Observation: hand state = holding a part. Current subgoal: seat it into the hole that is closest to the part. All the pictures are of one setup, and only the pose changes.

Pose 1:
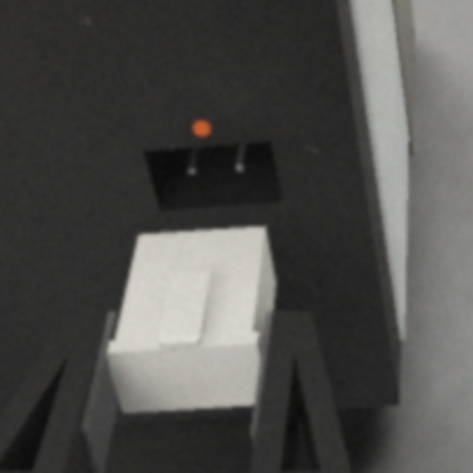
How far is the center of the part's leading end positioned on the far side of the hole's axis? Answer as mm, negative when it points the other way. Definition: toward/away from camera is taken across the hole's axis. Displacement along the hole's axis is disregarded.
3.9
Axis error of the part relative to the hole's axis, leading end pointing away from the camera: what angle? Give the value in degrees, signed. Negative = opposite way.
2
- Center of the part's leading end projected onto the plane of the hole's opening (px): (217, 203)

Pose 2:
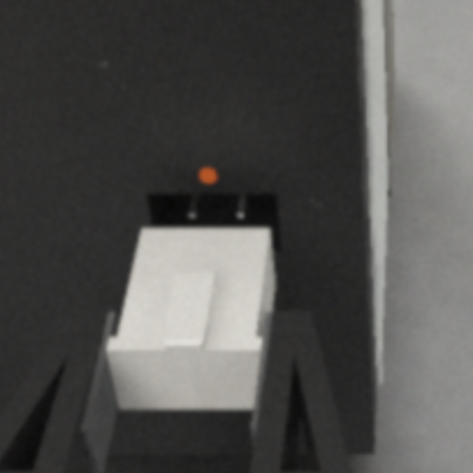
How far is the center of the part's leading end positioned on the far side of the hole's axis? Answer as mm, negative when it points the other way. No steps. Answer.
0.0
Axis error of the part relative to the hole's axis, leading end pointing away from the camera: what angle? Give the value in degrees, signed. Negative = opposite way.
0
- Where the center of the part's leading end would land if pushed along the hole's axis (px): (215, 223)

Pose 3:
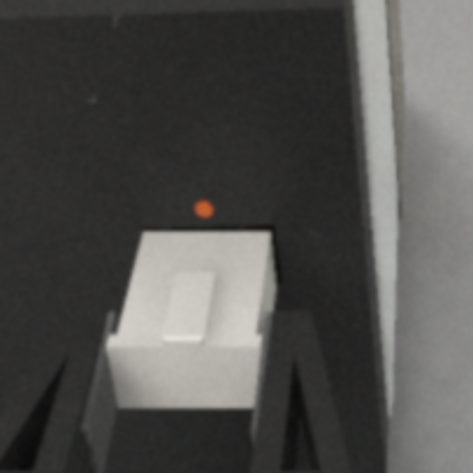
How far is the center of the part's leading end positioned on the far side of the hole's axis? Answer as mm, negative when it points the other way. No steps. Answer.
0.2
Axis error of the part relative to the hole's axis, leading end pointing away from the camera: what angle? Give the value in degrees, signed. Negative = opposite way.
2
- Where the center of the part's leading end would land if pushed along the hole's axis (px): (211, 257)

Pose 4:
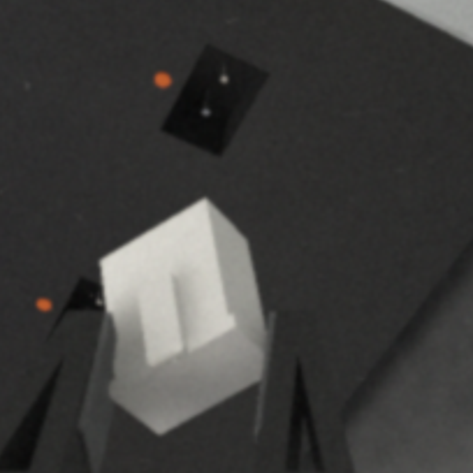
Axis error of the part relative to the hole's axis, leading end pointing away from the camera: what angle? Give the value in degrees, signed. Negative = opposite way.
-2
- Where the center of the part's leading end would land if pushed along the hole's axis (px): (201, 100)

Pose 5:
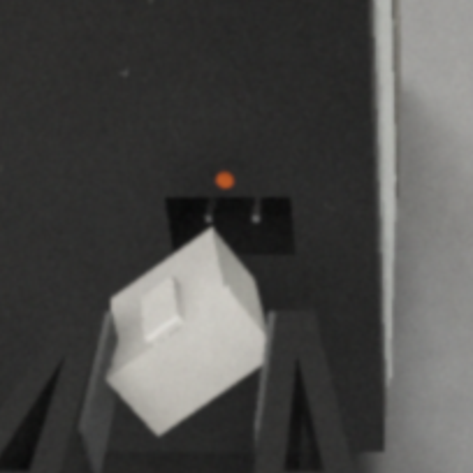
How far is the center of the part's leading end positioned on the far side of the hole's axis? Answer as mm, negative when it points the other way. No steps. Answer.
2.0
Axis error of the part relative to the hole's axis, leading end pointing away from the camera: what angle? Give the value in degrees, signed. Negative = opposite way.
20
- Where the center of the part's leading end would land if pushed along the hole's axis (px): (193, 232)

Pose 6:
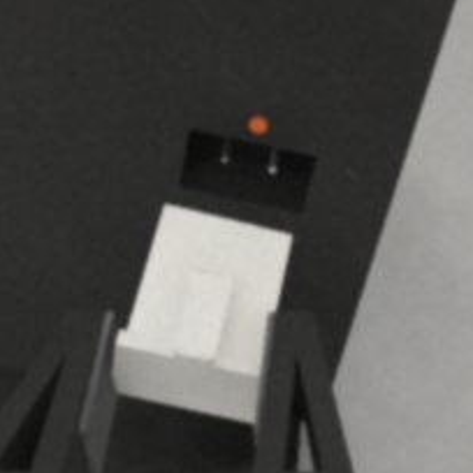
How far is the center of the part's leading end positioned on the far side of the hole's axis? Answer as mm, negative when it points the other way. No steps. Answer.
1.9
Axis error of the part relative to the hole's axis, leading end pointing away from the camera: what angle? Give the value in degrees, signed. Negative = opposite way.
-9
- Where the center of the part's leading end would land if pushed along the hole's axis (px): (234, 182)

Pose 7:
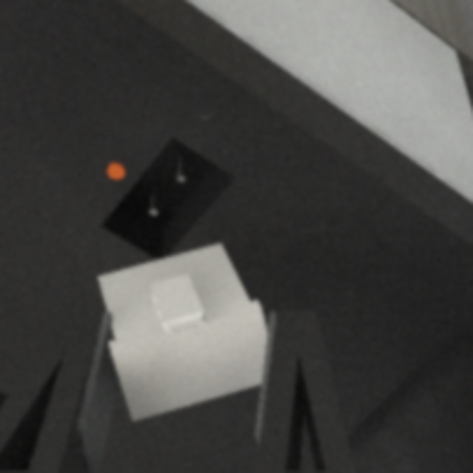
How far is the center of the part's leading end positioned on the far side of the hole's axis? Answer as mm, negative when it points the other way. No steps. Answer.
6.1
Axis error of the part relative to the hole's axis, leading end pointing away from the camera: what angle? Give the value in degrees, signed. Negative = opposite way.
13
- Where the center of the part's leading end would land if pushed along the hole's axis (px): (170, 243)
